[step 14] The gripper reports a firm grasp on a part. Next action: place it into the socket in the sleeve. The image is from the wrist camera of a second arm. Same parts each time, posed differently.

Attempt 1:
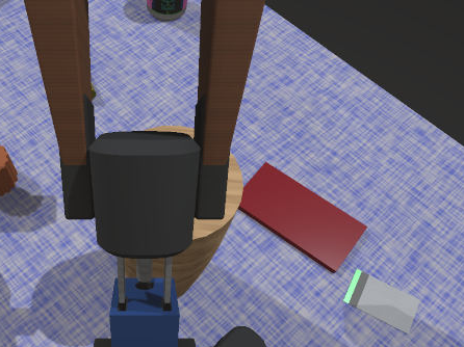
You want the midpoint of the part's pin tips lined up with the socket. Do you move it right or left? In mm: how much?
0.0 mm
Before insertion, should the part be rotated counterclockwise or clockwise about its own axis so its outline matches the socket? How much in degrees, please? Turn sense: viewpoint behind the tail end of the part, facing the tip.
0°
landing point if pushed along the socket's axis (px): x=144, y=294

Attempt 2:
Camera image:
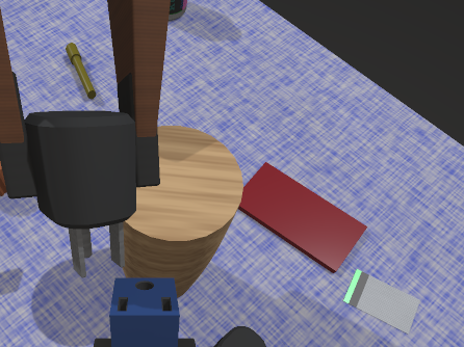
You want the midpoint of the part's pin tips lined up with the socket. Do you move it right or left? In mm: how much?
15.6 mm right
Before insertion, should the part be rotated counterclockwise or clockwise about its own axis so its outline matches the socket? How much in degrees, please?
32° clockwise
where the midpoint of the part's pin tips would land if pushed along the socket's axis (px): x=94, y=279

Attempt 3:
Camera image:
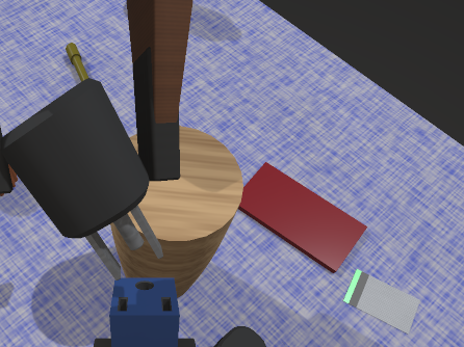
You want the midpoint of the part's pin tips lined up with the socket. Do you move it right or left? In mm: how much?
1.7 mm right
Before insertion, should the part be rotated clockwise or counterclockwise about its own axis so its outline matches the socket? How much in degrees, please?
3° clockwise
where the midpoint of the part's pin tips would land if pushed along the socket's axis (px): x=138, y=294

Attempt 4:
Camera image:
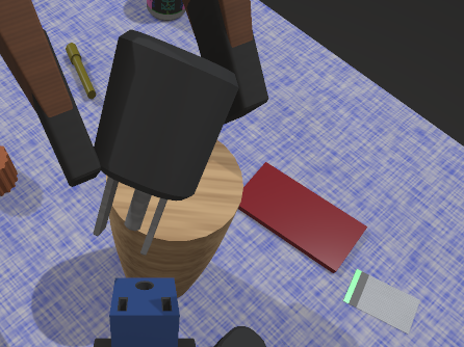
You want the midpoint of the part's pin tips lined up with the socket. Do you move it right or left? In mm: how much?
4.8 mm right
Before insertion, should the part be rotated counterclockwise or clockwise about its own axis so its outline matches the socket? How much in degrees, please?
11° counterclockwise
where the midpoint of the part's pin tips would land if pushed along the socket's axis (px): x=128, y=295

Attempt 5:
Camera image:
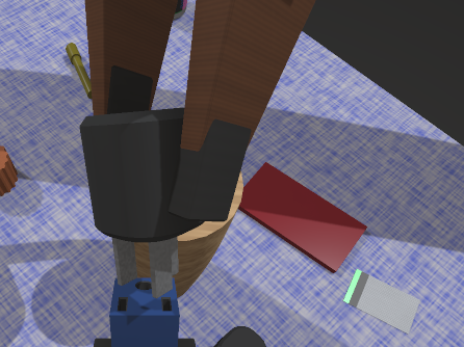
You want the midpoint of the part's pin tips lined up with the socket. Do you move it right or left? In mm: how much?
3.6 mm left
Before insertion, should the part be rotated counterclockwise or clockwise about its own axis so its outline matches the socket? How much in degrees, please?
42° counterclockwise
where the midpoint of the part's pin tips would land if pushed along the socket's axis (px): x=156, y=303

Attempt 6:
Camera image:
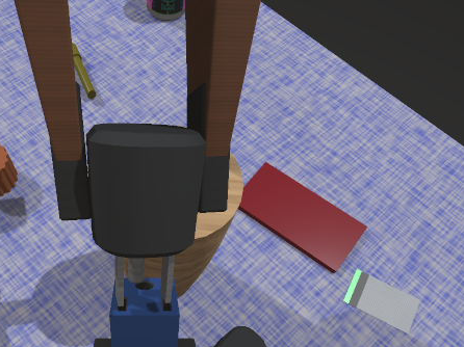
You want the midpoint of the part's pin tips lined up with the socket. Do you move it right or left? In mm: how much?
1.5 mm right
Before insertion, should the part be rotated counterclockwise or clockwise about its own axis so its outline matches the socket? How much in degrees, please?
10° clockwise
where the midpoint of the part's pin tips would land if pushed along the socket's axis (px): x=139, y=302

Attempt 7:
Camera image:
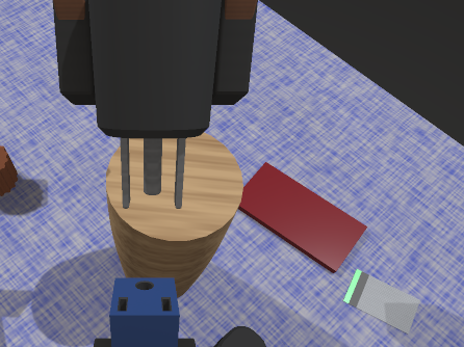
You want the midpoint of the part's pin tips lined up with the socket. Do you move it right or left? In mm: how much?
2.0 mm left
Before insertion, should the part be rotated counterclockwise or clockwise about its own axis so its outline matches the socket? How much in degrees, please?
1° counterclockwise
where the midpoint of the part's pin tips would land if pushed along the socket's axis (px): x=151, y=291

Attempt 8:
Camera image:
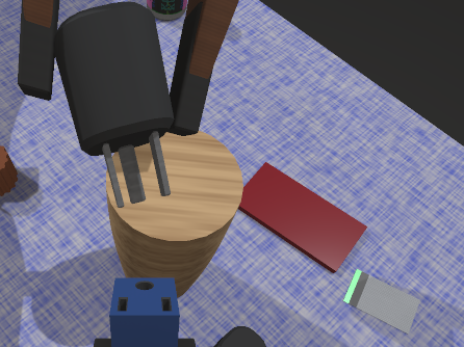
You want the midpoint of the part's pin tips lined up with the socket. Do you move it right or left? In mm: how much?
0.9 mm right
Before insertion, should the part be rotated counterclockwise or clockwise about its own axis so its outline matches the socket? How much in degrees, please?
10° clockwise
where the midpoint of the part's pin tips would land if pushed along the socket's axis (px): x=141, y=279
